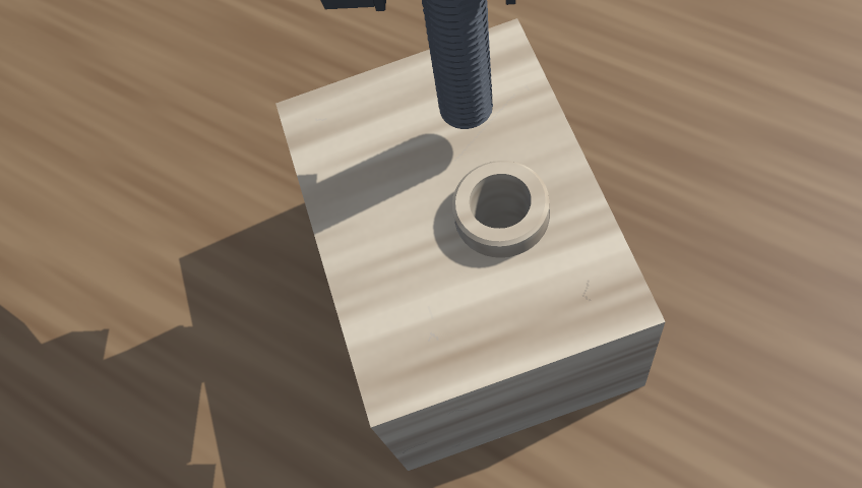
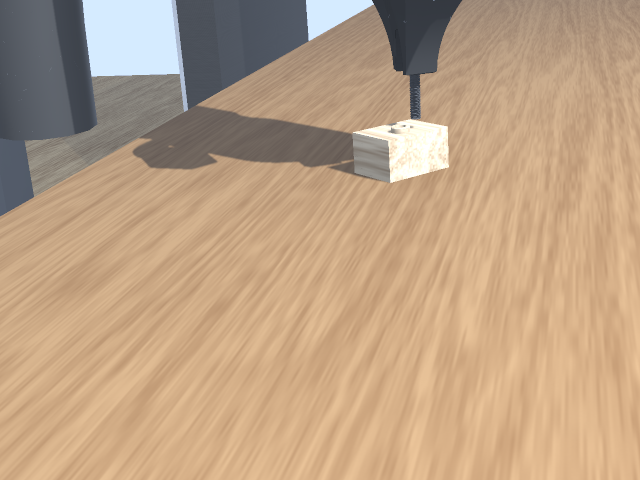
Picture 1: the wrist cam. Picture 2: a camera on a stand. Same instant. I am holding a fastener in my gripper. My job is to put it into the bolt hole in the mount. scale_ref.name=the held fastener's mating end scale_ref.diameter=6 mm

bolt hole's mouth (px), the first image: (500, 200)
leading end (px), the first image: (465, 107)
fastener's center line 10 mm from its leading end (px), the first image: (459, 49)
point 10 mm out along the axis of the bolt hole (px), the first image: (493, 150)
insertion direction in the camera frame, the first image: [0.14, 0.43, 0.89]
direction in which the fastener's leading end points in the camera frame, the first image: [0.10, 0.43, 0.90]
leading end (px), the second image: (415, 118)
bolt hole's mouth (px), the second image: (400, 126)
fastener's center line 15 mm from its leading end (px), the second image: (415, 91)
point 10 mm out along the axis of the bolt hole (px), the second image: (399, 107)
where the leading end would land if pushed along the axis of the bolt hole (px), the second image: (415, 122)
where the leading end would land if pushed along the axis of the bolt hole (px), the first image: (468, 119)
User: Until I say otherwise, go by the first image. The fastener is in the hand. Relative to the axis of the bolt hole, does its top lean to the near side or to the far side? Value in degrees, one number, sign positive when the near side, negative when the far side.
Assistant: 0
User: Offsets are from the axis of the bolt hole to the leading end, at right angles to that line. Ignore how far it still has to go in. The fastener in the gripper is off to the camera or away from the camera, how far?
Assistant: Away from the camera, 10.7 mm.
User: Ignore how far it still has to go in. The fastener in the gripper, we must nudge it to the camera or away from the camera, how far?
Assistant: To the camera, 10.7 mm.
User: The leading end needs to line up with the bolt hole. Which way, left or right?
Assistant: right
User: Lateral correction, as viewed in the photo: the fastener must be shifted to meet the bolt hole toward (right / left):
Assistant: Right
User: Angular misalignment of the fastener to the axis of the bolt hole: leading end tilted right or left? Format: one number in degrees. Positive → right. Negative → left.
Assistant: -2
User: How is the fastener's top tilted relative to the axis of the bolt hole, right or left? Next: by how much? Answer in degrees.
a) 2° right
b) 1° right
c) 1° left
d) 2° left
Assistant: a
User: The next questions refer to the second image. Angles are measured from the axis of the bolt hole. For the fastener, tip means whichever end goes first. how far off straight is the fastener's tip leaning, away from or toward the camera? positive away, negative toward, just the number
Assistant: +2°
